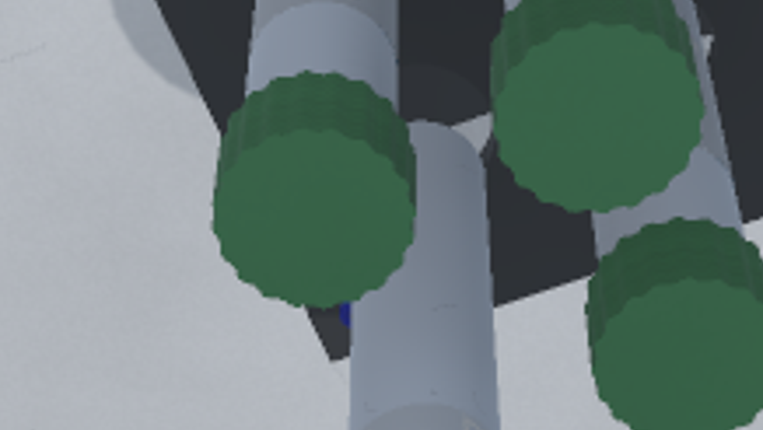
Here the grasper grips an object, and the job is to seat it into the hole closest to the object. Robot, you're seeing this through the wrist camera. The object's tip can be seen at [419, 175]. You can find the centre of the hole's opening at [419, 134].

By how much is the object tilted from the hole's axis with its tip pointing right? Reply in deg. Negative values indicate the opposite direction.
0
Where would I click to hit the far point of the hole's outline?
[419, 201]
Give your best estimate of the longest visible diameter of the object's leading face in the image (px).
116 px
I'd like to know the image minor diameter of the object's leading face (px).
103 px
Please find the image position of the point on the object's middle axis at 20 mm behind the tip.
[421, 279]
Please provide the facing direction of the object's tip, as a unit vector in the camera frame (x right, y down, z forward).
[0.01, -0.62, 0.78]
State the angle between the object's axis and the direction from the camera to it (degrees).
28 degrees
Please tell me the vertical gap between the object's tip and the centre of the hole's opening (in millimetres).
9 mm
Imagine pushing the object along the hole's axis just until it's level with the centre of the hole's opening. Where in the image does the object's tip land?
[419, 133]
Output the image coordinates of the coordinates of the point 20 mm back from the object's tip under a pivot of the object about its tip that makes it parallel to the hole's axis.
[420, 279]
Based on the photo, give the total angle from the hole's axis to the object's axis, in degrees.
0 degrees
